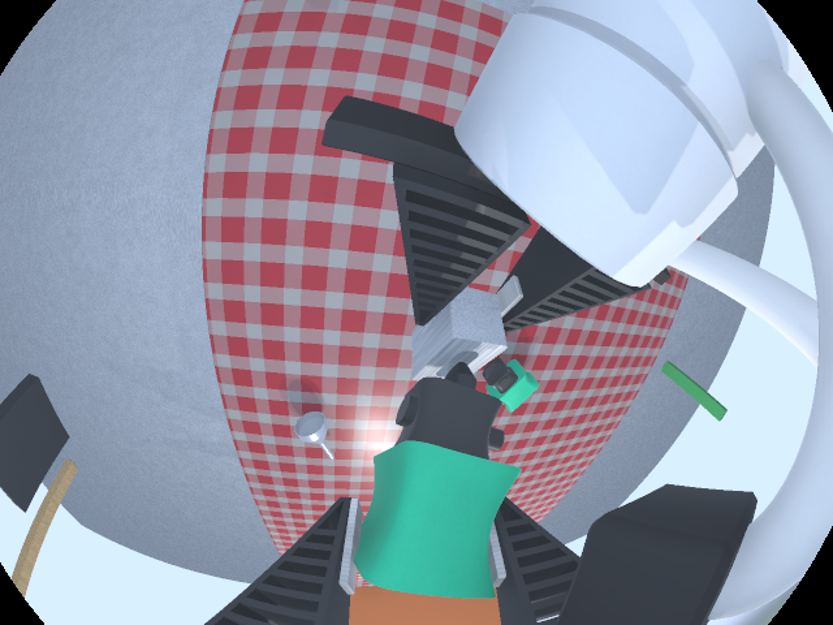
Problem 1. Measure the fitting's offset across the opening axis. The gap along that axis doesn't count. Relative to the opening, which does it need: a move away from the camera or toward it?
away
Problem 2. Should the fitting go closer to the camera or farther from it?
Farther
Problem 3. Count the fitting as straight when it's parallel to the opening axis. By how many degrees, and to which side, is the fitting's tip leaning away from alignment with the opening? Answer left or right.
14 degrees, right
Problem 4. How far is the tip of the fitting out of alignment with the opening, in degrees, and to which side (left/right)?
14 degrees, right
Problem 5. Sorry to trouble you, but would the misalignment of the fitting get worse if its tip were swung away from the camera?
Yes
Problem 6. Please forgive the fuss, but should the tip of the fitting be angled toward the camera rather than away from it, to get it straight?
Yes
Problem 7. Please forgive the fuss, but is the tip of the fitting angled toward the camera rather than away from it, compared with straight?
No
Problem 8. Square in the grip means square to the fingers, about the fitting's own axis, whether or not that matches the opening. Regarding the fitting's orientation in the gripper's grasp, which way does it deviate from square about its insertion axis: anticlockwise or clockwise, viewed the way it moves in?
Clockwise
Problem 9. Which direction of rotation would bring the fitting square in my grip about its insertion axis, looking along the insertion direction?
Counterclockwise
